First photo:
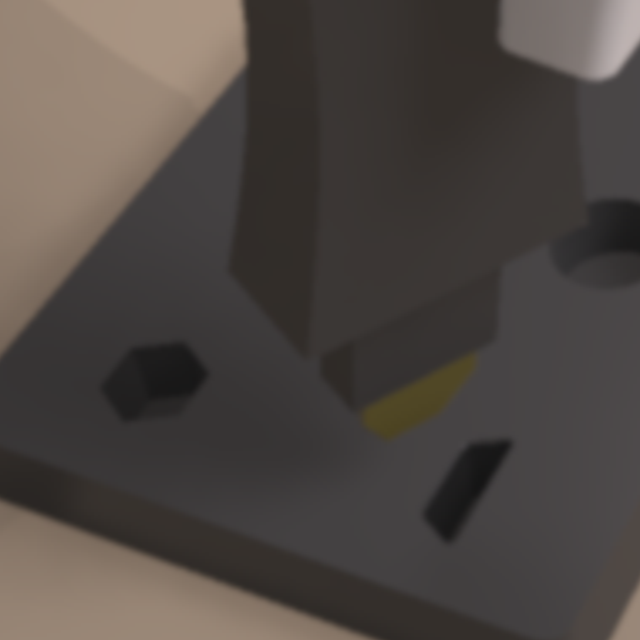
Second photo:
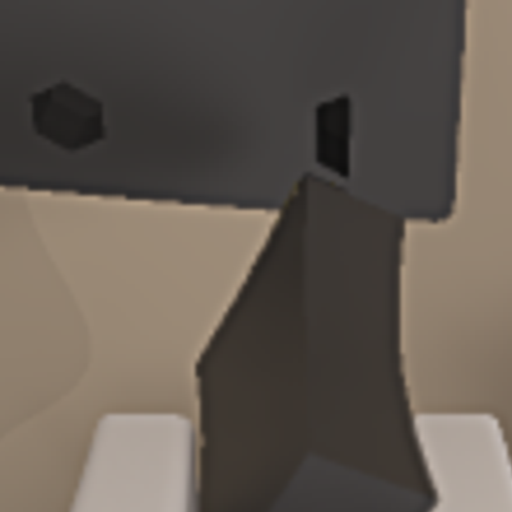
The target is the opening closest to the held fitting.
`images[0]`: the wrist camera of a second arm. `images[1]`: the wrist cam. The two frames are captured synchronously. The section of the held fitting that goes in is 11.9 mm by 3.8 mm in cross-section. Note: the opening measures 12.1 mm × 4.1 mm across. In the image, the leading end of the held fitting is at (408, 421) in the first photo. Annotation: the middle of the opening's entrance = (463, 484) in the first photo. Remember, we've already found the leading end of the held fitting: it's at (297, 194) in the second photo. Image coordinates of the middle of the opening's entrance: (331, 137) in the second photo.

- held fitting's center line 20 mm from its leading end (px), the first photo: (411, 260)
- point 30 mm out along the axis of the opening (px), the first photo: (413, 261)
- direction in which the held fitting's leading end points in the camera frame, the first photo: [-0.08, 0.73, 0.67]
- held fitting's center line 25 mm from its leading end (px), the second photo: (297, 312)
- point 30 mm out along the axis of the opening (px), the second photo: (300, 288)
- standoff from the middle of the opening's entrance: 0.010 m
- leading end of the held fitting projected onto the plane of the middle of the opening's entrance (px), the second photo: (308, 147)
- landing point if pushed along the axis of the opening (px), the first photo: (425, 490)
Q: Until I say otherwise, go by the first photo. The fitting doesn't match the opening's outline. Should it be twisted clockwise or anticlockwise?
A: anticlockwise
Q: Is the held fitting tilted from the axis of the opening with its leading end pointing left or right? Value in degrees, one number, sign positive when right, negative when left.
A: -10
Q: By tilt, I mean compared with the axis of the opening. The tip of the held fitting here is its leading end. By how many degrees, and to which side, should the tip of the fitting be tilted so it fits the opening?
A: 10° to the right
